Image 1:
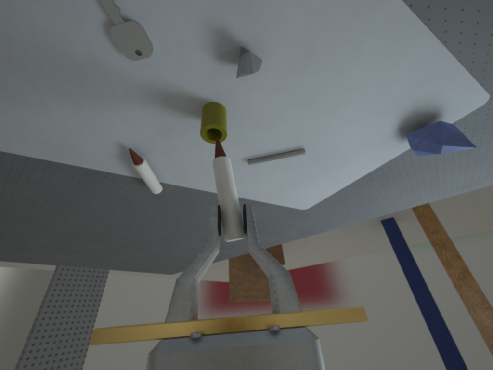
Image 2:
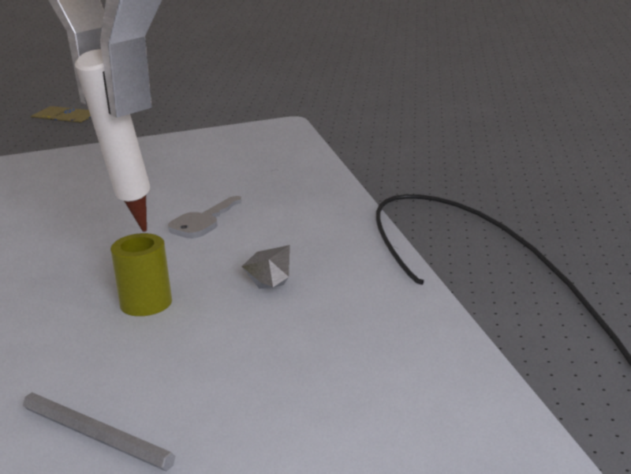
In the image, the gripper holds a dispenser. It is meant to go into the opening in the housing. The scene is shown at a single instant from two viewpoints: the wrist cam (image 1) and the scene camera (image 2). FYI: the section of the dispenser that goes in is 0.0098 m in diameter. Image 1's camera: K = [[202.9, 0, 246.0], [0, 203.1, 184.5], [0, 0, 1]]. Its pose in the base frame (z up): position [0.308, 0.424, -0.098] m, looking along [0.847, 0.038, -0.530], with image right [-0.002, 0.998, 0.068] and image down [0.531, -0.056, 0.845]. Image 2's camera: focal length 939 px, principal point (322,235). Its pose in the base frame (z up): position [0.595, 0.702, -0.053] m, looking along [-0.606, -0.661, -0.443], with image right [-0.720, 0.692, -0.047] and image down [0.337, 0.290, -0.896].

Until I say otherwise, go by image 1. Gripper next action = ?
Tilt the dispenser's back end 9° left and 11° closer to the camera, pivoting on its leading end. Shift the dispenser 2.6 mm left and 2.8 mm farther from the camera. Then push it straight in.
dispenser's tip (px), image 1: (217,138)
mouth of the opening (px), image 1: (213,134)
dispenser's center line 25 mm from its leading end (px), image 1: (222,167)
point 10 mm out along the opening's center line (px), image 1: (213,144)
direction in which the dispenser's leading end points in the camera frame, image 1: [-0.20, -0.92, 0.33]
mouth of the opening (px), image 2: (137,244)
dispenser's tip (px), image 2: (144,230)
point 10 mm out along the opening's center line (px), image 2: (133,221)
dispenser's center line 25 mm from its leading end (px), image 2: (129,179)
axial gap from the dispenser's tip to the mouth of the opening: 6.3 mm
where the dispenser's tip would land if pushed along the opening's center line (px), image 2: (146,244)
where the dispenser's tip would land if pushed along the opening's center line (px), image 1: (217,132)
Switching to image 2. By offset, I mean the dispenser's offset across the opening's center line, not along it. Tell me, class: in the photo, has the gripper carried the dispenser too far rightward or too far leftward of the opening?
It has carried it too far rightward.
